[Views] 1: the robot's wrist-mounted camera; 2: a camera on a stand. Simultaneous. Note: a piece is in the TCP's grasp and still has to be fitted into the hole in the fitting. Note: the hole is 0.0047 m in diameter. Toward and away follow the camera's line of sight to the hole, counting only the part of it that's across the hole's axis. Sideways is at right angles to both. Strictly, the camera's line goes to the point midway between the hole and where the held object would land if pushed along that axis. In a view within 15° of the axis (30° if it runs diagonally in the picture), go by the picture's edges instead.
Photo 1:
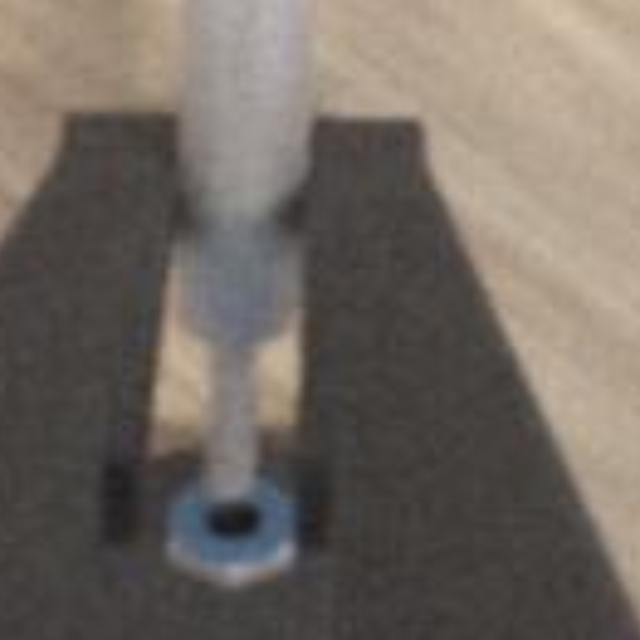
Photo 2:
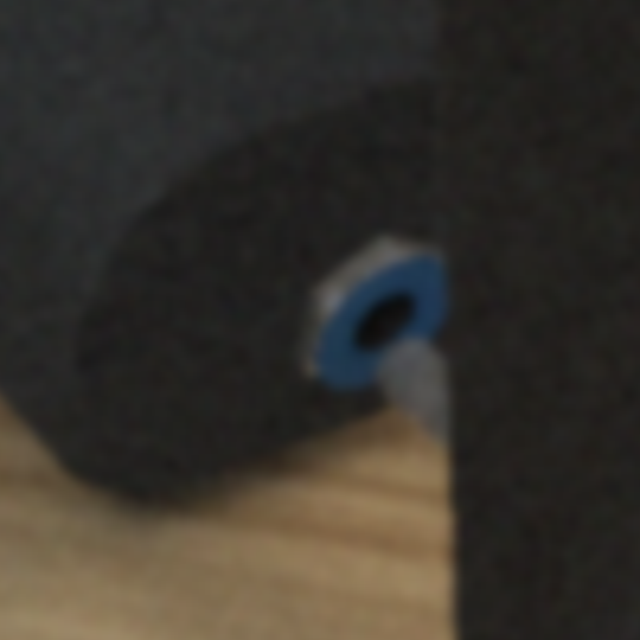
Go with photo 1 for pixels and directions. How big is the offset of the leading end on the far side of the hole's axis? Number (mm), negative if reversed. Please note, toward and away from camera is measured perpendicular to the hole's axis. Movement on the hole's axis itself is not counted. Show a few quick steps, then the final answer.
Photo 1: leading end at x=228, y=486, hole at x=233, y=520
Photo 2: leading end at x=397, y=360, hole at x=384, y=321
Let g be the gap along the axis, d the offset away from photo 1's camera, and s the offset to the right in photo 1
s ≈ -0.3 mm
In photo 1 it looks 2.4 mm out along the axis: 0.76 g + 0.65 d = 2.4
In photo 2 it looks -1.0 mm across the axis (right is positive): -0.59 d - 0.8 s = -1.0
Solving: g = 1.4 mm, d = 2.1 mm
=> 2.1
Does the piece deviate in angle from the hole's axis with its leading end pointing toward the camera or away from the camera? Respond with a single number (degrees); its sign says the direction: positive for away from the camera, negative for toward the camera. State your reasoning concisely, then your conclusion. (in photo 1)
If it were straight, the piece would be seen about 50° from end-on
It's seen about 45° from end-on
Its tail end leans 50 - 45 = 5° toward the camera, so its leading end points away from the camera
=> 5
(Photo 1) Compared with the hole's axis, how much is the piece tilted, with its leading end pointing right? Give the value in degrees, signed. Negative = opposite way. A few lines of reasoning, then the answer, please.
Leading end at x=228, y=486
30 mm back along its center line: x=241, y=174
If it were straight, that would be at x=229, y=152
The difference has a component of 11.9 px right
At about 13.51 px/mm, that's 11.9 / 13.51 = 0.9 mm
Its tail end leans asin(0.9 / 30) = 2° that way, so its leading end points left
=> -2
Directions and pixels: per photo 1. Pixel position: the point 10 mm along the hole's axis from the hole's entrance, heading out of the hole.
x=233, y=412
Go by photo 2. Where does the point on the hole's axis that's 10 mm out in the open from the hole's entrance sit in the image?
x=485, y=429
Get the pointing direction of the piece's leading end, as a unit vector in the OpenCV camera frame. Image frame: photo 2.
[-0.45, -0.52, 0.73]
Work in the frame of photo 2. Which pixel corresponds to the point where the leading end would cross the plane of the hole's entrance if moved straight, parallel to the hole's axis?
x=383, y=345
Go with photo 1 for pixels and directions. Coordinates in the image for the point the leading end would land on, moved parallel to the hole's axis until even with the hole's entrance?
x=228, y=501
